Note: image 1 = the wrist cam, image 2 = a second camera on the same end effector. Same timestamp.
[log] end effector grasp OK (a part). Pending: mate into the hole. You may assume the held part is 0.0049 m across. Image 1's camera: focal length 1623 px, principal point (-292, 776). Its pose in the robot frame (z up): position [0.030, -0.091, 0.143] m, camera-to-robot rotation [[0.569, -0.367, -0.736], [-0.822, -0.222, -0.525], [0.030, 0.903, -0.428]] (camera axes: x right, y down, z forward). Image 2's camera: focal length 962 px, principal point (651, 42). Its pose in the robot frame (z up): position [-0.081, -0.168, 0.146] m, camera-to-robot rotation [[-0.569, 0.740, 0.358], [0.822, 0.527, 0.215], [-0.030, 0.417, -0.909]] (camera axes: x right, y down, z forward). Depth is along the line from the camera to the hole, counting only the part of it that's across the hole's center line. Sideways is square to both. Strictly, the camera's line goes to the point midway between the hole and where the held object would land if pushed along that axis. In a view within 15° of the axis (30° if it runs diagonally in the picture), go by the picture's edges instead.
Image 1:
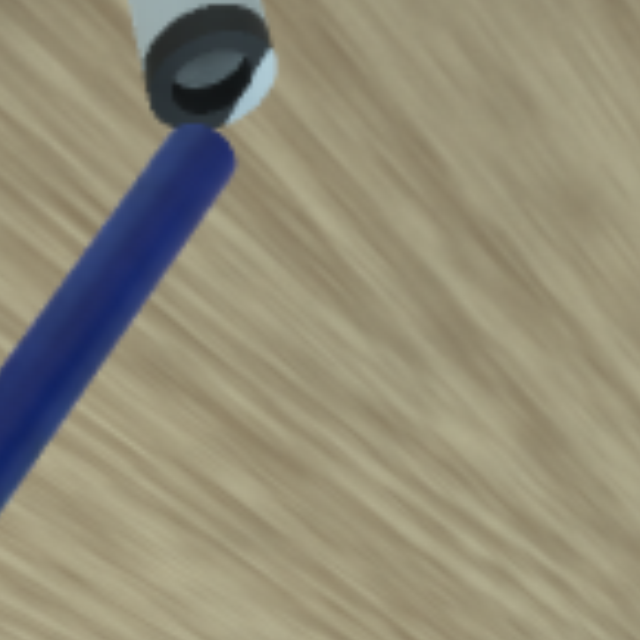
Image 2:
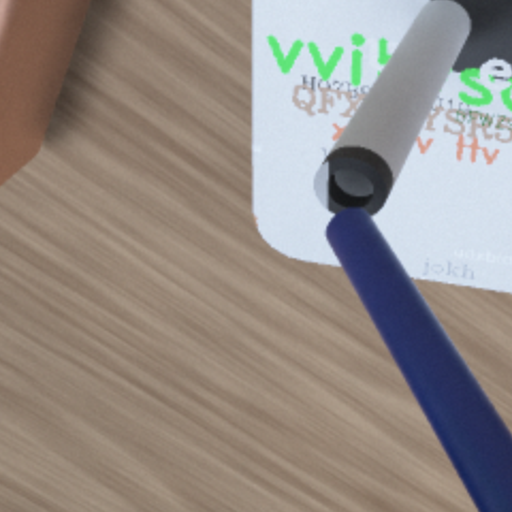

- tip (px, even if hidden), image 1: (202, 152)
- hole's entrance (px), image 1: (211, 82)
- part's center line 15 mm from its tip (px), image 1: (95, 305)
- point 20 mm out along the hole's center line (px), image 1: (265, 322)
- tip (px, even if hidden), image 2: (347, 225)
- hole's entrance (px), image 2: (350, 189)
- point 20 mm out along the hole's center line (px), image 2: (281, 311)
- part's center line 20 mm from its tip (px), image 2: (417, 340)
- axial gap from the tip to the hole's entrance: 6.4 mm
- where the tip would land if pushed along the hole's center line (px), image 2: (366, 191)
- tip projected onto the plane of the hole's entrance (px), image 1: (186, 80)
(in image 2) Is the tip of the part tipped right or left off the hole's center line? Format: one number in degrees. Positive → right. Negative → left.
-30
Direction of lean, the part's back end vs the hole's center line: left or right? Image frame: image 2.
right
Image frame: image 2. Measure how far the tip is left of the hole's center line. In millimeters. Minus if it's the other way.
-1.6
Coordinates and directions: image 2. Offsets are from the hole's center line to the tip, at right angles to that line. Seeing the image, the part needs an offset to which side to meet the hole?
The left
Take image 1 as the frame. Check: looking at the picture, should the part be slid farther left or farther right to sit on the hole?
Farther right
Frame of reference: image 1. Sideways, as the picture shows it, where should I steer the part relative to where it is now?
Further right
